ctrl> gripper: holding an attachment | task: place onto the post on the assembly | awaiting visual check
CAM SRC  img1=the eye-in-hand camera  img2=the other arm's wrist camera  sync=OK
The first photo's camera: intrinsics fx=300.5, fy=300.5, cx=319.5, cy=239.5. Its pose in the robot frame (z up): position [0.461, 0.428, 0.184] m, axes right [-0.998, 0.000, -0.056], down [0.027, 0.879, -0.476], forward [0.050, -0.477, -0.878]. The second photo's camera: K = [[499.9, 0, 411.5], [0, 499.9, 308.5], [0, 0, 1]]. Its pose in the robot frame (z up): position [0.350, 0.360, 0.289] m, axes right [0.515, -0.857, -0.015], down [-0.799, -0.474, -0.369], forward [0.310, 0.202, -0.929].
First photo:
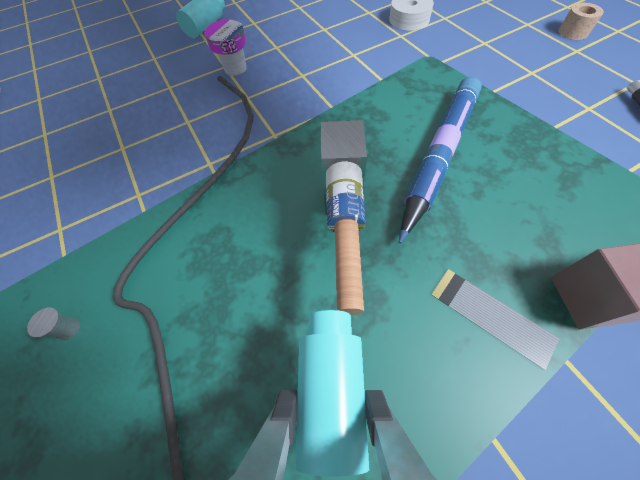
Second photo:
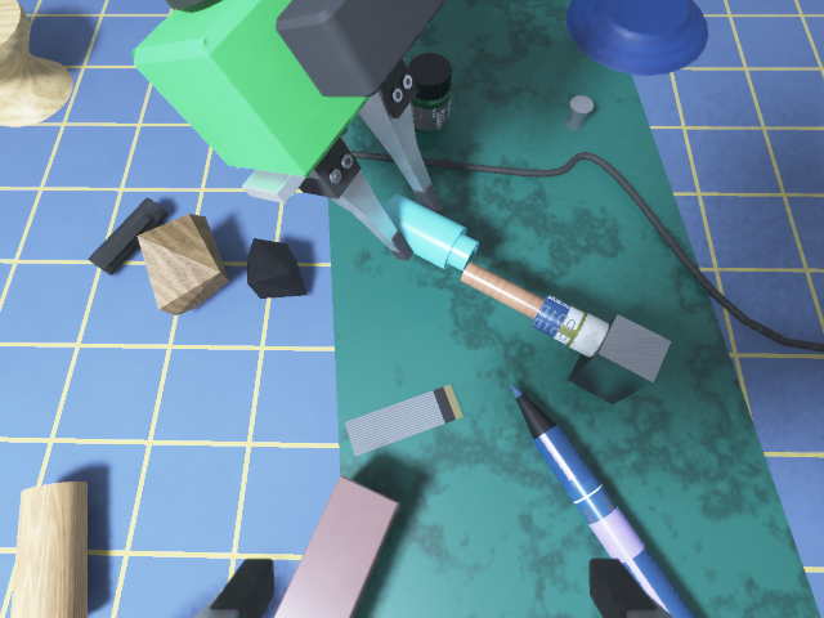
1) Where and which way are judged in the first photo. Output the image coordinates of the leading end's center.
(329, 315)

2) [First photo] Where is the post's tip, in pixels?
(350, 312)

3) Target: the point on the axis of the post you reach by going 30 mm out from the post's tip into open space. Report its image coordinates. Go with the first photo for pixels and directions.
(354, 397)

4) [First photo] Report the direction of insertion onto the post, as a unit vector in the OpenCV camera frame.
[0.00, -0.88, 0.48]

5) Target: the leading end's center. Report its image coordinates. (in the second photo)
(471, 257)

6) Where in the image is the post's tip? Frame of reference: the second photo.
(465, 271)

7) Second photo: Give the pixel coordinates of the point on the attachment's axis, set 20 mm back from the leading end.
(436, 239)

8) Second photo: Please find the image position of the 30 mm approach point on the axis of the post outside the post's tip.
(414, 244)

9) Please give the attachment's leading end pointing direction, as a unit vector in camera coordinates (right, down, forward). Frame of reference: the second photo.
[0.86, 0.47, -0.20]

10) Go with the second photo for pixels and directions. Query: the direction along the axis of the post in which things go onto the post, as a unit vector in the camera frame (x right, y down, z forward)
[0.86, 0.47, -0.20]

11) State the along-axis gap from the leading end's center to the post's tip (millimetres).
1

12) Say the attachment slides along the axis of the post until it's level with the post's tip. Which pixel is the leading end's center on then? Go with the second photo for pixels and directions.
(473, 258)

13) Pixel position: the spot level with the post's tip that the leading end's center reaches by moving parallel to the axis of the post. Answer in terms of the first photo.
(329, 312)
